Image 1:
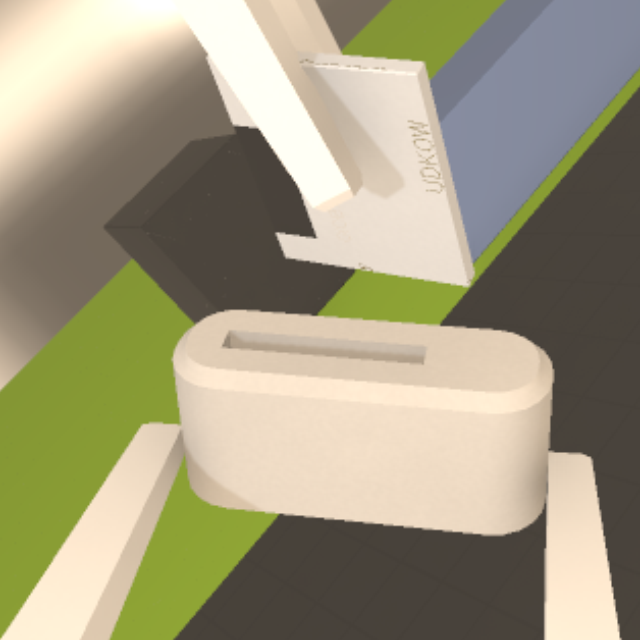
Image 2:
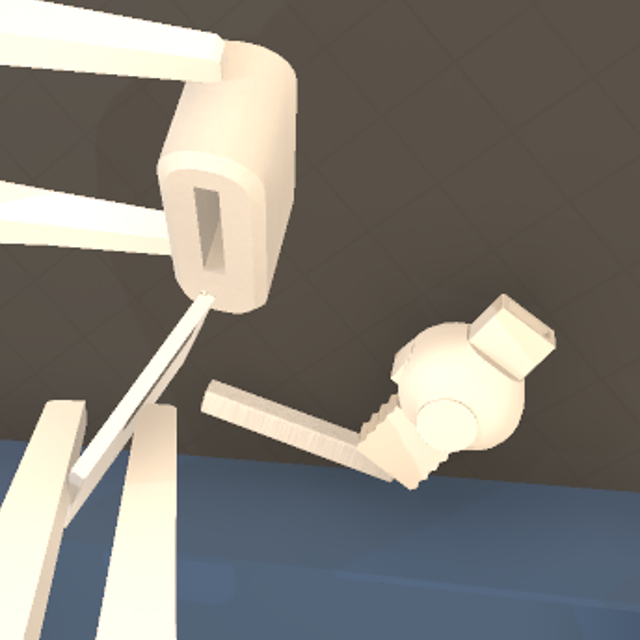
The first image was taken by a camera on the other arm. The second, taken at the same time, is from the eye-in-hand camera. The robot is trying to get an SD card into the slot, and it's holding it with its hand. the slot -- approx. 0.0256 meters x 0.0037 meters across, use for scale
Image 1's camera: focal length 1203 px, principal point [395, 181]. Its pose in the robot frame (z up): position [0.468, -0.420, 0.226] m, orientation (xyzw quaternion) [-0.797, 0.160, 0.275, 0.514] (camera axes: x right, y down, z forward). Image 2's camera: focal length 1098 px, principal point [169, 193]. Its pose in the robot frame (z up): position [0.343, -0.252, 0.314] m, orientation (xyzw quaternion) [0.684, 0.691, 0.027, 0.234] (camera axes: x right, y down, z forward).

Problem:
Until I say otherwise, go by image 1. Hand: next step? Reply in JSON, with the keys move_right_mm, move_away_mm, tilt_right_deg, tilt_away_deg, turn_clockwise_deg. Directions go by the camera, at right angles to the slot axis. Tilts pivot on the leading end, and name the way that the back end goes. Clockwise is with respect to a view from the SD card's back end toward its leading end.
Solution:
{"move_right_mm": -7.0, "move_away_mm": 1.3, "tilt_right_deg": 12, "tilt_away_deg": 14, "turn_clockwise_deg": -14}
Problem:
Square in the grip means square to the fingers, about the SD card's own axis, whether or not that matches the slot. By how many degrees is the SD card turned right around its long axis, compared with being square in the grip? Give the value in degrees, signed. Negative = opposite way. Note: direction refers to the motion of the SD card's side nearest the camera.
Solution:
-16
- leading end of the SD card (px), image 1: [377, 266]
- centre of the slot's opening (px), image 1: [324, 346]
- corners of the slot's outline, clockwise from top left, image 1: [229, 330], [427, 346], [423, 364], [221, 347]
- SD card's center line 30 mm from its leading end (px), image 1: [316, 73]
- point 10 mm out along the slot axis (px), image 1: [320, 280]
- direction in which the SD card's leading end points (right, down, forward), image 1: [0.20, 0.71, 0.68]
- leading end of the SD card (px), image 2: [192, 328]
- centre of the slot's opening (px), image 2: [210, 233]
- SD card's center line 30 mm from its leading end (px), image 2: [76, 489]
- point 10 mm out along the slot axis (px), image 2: [192, 292]
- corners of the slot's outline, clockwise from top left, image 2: [193, 186], [218, 191], [225, 275], [203, 270]
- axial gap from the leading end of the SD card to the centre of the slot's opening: 13 mm
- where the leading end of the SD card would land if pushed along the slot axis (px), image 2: [214, 256]
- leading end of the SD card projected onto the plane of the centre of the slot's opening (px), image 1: [380, 350]
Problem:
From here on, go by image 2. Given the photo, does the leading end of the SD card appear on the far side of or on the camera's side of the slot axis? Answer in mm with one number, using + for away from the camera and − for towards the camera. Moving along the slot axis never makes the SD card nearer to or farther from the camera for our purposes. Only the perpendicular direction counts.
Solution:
7
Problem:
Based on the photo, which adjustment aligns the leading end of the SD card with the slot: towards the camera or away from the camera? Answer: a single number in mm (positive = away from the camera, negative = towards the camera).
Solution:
-7
